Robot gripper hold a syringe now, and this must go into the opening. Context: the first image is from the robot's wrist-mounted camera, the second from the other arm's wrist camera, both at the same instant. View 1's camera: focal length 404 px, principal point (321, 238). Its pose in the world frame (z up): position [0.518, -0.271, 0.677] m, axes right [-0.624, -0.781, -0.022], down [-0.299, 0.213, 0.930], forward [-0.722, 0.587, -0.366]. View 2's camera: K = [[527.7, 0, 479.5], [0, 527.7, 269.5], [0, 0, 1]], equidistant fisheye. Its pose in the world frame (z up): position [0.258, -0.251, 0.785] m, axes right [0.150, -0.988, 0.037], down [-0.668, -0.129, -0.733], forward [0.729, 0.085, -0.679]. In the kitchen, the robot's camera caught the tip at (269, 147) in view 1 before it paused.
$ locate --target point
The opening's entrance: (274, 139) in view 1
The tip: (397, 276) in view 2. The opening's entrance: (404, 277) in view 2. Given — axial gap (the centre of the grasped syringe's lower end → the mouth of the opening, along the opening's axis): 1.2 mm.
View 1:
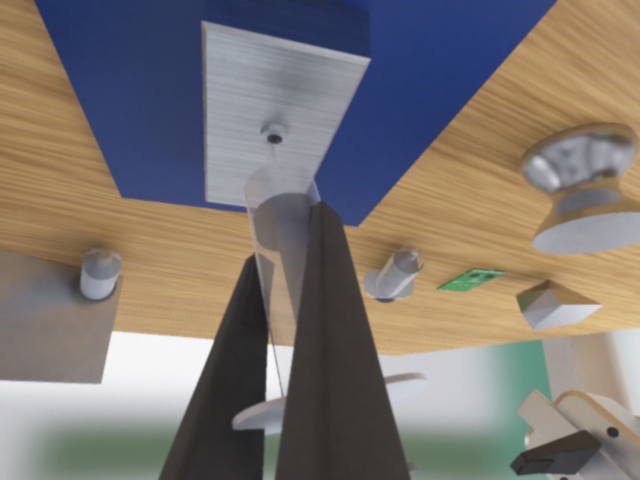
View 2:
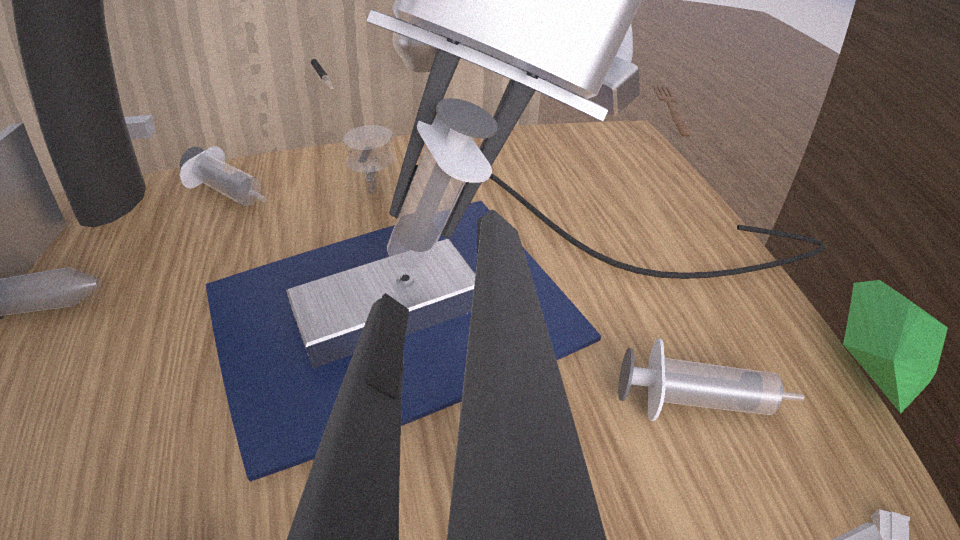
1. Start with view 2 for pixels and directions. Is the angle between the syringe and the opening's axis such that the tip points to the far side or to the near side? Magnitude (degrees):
Far side, 6°
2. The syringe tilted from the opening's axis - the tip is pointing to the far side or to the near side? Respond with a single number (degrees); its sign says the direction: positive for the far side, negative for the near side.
6
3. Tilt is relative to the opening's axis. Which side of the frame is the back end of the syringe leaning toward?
Right
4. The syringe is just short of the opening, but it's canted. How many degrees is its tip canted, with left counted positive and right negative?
+19°
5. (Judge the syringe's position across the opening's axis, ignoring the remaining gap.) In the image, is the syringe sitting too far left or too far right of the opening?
Left
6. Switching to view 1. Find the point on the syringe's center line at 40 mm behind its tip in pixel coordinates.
(294, 246)
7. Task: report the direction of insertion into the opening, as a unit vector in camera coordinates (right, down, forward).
[0.02, -0.93, 0.37]
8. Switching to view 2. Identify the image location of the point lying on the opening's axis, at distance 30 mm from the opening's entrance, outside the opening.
(401, 231)
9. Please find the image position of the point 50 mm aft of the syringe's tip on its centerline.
(428, 204)
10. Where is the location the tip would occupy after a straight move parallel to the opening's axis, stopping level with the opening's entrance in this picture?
(397, 278)
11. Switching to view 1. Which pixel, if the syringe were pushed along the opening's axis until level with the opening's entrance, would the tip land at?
(269, 144)
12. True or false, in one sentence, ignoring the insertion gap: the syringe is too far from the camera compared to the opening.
True, it is too far from the camera.
